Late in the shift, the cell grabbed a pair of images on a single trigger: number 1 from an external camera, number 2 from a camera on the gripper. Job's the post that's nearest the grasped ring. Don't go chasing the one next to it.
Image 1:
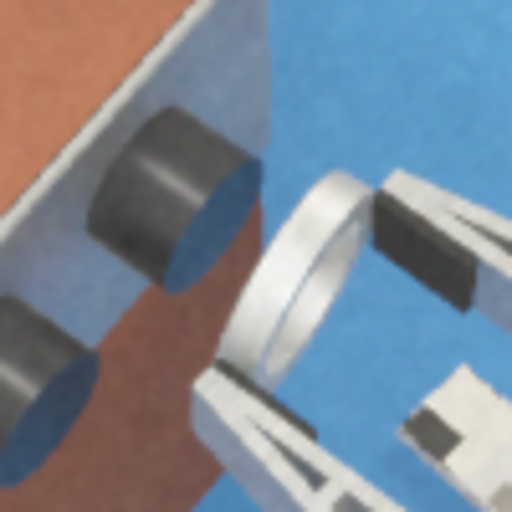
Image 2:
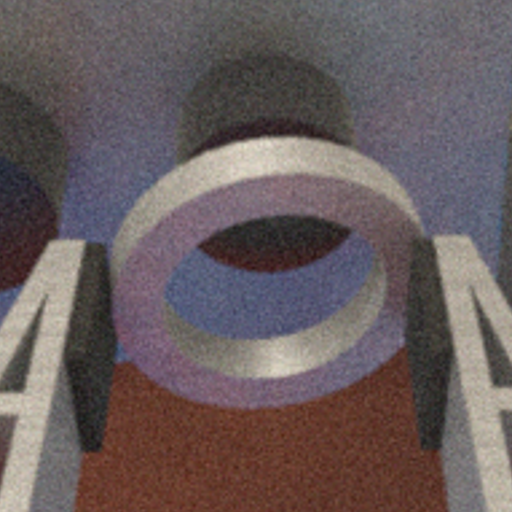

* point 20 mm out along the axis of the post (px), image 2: (277, 303)
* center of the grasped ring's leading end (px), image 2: (266, 263)
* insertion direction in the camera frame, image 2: [-0.03, -0.65, 0.76]
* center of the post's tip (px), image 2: (269, 199)
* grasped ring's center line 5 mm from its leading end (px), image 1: (305, 294)
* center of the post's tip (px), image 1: (215, 227)
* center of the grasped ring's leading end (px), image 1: (277, 278)
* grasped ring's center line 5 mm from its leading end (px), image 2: (272, 292)
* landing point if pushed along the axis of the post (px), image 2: (262, 200)
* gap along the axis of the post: 12.6 mm

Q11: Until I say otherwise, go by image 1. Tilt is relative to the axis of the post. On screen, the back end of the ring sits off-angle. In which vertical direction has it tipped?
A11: Up

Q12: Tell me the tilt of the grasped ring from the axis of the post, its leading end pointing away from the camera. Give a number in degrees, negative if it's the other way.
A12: -5
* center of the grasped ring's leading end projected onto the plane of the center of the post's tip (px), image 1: (211, 232)
